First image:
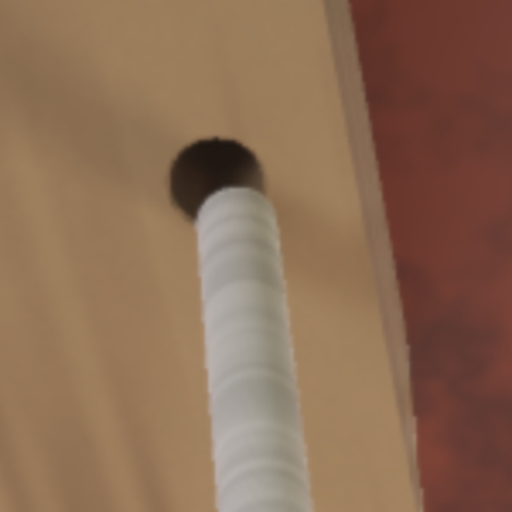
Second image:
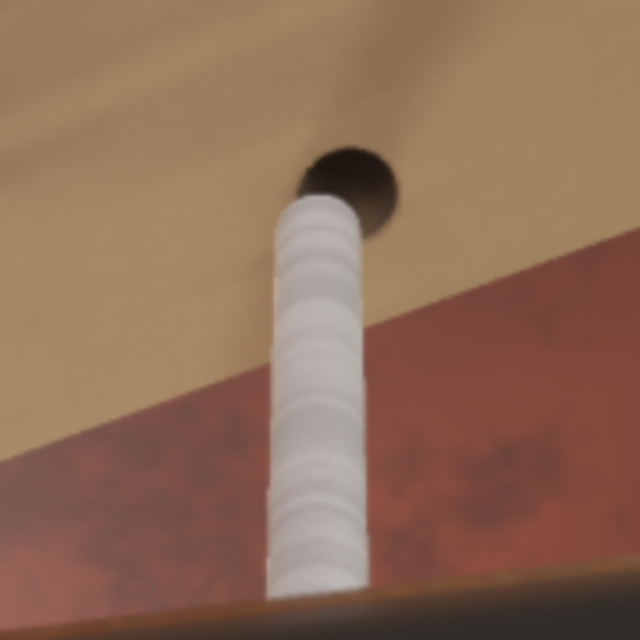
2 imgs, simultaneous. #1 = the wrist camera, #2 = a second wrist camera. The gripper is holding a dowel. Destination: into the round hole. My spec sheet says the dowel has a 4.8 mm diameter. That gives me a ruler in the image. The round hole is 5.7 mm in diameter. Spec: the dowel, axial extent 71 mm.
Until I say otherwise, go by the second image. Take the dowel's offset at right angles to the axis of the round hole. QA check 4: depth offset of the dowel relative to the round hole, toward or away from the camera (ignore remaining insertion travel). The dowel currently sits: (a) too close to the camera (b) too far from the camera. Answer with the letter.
b
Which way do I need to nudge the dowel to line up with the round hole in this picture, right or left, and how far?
Right, 2 mm
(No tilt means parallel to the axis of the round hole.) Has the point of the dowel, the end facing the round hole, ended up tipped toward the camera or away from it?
Toward the camera
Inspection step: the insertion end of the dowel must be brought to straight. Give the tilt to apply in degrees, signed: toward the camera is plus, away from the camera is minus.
-4°
